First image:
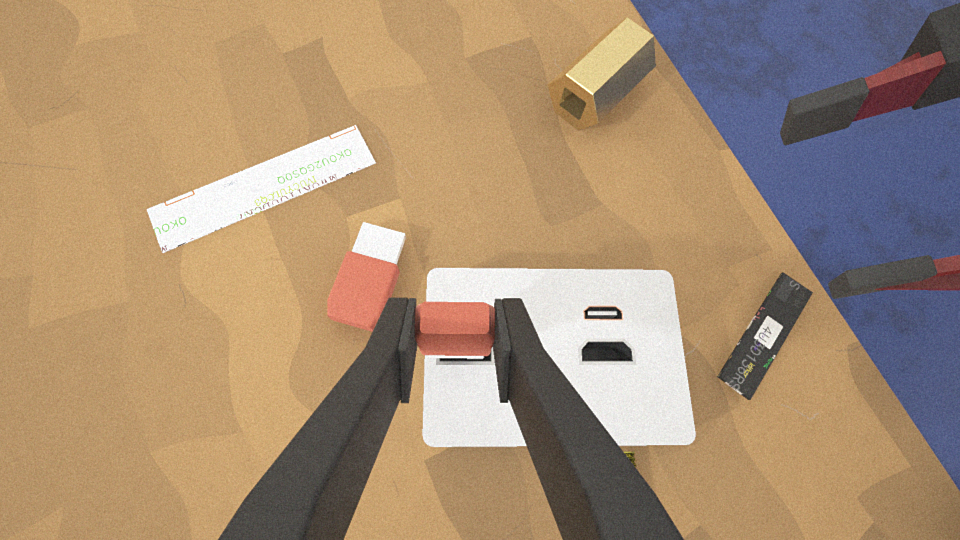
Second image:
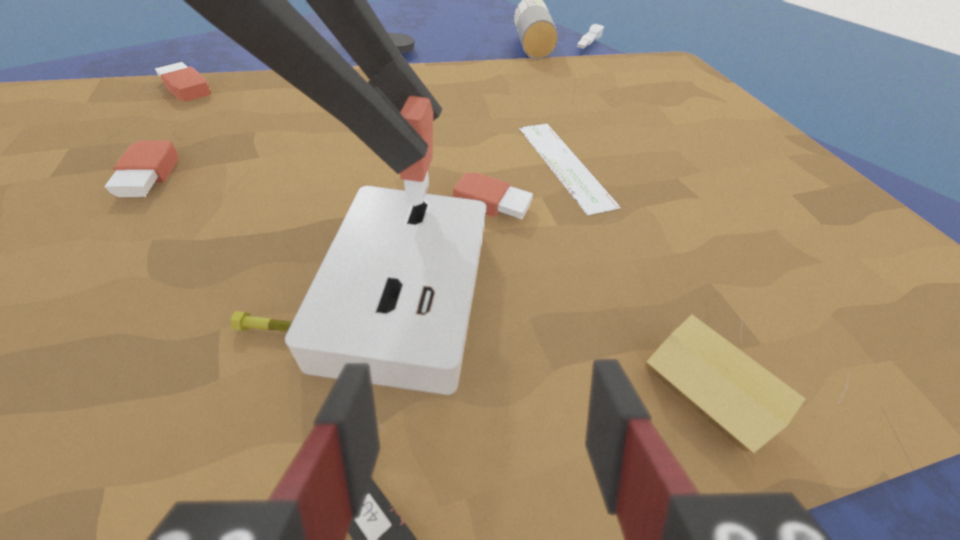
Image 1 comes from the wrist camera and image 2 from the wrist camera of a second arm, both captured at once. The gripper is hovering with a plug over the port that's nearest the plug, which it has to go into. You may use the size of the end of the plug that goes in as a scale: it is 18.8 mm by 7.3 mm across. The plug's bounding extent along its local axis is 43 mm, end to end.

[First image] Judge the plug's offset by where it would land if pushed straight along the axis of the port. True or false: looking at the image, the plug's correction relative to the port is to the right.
True
